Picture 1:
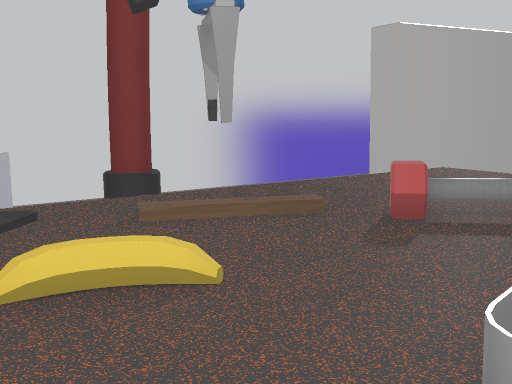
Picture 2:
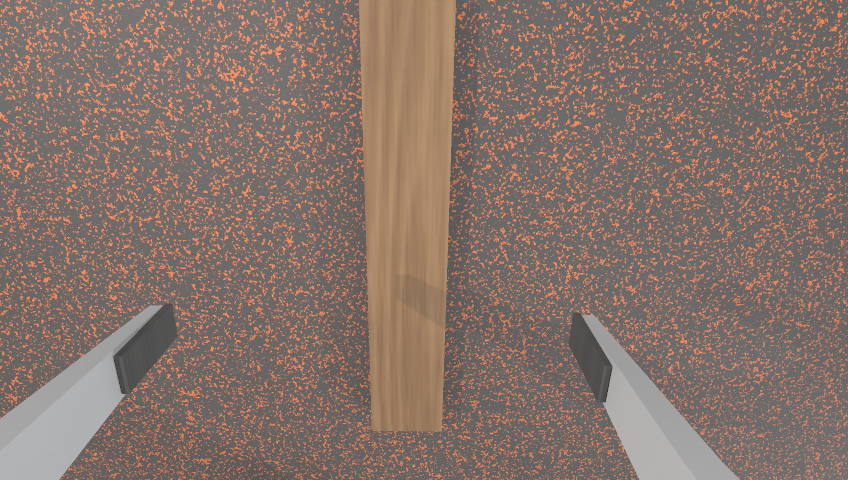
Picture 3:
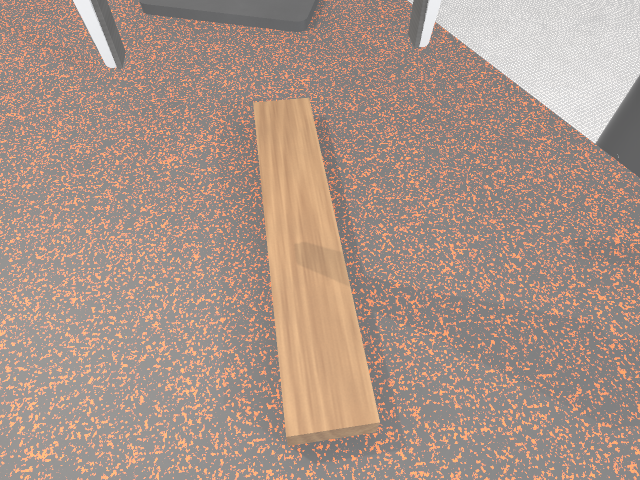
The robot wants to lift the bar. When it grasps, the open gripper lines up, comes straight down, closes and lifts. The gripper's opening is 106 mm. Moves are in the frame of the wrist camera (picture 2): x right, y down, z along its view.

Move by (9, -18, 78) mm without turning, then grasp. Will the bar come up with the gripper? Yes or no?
No
